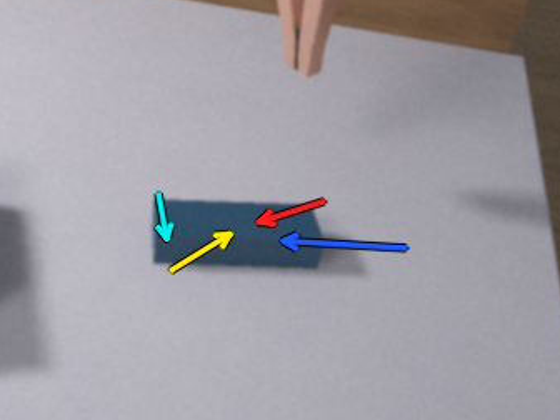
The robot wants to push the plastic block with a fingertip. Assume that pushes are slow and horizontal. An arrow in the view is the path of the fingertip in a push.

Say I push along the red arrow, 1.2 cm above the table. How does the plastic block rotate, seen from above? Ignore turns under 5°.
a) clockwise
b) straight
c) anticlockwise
a
